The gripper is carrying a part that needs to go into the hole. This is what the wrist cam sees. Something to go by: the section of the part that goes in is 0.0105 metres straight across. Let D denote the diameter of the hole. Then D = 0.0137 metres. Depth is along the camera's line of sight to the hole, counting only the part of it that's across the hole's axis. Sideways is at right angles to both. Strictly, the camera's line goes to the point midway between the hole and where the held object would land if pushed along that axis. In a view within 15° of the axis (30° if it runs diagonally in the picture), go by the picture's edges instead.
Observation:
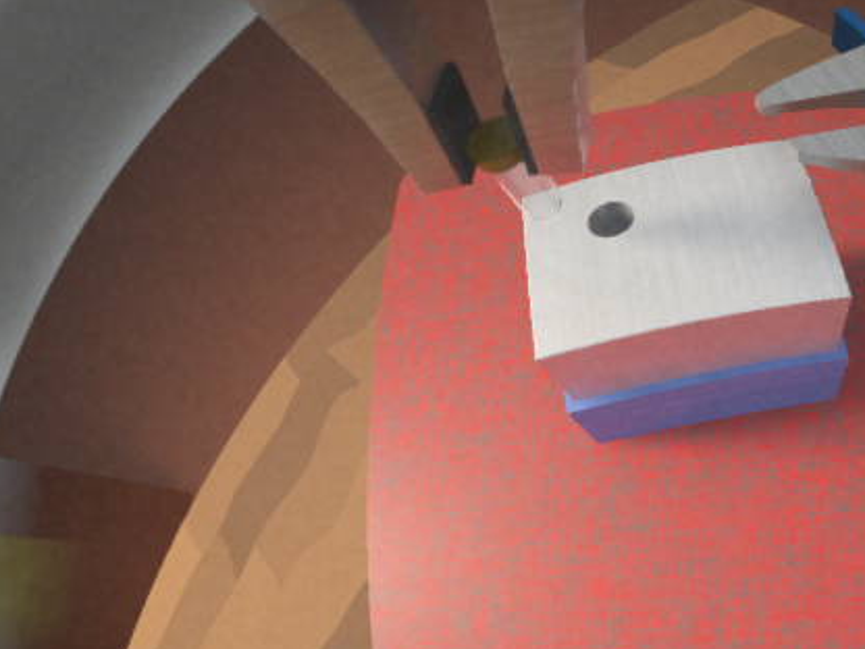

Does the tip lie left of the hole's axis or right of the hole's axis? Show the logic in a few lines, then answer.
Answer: Tip at (553, 218), hole at (610, 219)
Gap along the axis ≈ 11.0 mm
Pushed straight in, it lands at (565, 239)
Its miss has a component of 49.5 px left
Scale that way ≈ 3.58 px/mm
Offset = 49.5 / 3.58 = 13.8 mm
Final answer: left
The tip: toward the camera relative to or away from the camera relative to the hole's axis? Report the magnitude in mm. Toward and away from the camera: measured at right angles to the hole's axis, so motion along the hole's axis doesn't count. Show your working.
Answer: Tip at (553, 218), hole at (610, 219)
Gap along the axis ≈ 11.0 mm
Pushed straight in, it lands at (565, 239)
Its miss has a component of 0.2 px toward the camera
Scale that way ≈ 2.54 px/mm
Offset = 0.2 / 2.54 = 0.1 mm
Final answer: toward, 0.1 mm
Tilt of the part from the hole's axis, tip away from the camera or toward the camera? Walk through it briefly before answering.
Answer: If it were straight, the part would be seen about 43° from end-on
It's seen about 33° from end-on
Its upper end leans 43 - 33 = 10° toward the camera, so its tip points away from the camera
Final answer: away
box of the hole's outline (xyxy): [587, 201, 634, 237]
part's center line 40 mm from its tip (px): (496, 141)
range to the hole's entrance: 17.4 cm
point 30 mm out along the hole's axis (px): (581, 150)
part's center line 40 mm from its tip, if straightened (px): (495, 119)
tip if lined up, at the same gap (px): (600, 195)
